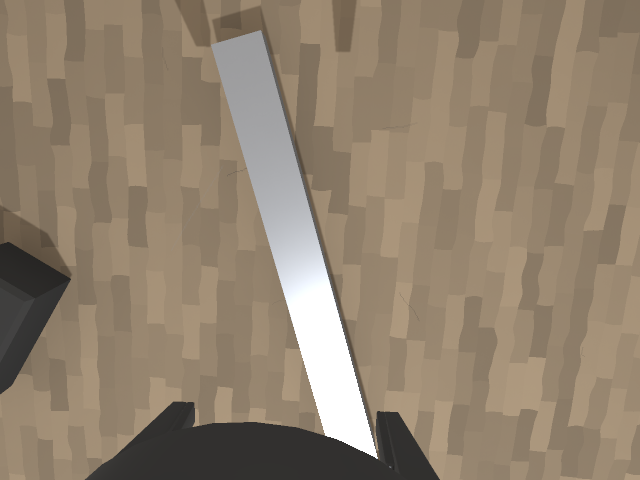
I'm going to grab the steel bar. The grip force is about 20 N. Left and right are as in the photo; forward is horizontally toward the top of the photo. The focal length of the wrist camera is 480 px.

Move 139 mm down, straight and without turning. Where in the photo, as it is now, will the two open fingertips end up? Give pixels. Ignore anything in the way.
[260, 280] and [353, 284]

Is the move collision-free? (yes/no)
yes

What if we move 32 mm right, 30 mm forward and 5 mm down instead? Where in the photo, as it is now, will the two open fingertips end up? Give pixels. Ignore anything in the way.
[300, 313] and [484, 322]

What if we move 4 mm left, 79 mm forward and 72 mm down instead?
[223, 144] and [355, 149]

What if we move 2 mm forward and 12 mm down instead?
[204, 386] and [372, 394]

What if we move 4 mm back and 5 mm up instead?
[190, 433] and [377, 442]
